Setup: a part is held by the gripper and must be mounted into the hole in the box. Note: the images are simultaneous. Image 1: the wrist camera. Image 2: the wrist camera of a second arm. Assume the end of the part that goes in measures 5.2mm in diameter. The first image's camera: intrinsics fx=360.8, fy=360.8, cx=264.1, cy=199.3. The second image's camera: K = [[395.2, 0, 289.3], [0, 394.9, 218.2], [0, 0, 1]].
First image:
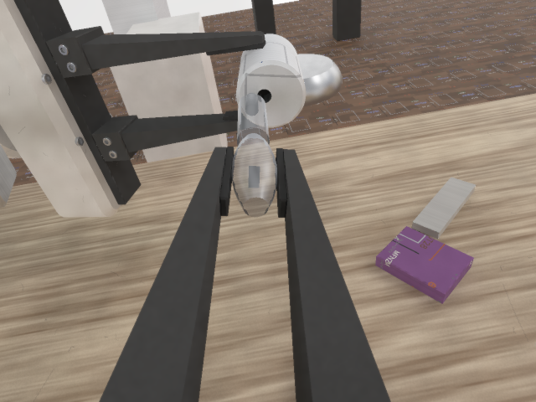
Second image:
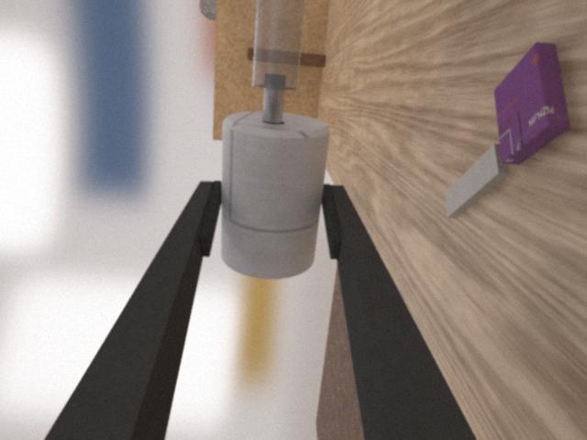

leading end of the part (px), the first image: [251, 98]
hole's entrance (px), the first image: [264, 96]
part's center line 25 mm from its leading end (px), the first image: [252, 125]
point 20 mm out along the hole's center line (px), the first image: [264, 116]
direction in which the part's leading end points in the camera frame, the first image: [-0.04, -0.62, 0.78]
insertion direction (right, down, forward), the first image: [-0.01, -0.62, 0.78]
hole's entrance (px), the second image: [273, 121]
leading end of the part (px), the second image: [272, 120]
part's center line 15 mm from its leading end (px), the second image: [276, 58]
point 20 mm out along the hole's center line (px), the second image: [279, 41]
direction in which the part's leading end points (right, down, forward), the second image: [-0.09, 0.92, 0.38]
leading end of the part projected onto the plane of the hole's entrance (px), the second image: [272, 125]
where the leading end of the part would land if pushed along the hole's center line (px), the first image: [251, 97]
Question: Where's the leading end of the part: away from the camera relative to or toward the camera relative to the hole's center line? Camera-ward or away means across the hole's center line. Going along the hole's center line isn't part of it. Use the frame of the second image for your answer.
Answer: toward
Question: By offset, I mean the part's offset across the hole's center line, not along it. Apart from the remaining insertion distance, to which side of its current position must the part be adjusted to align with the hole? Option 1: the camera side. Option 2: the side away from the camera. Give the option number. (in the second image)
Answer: 2
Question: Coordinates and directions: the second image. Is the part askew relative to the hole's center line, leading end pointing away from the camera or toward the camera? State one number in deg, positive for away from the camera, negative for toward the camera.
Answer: -2
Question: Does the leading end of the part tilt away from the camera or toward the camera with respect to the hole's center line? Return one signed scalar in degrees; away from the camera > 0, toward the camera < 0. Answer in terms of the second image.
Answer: -2
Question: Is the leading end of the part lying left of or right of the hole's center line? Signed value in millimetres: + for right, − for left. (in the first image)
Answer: -5
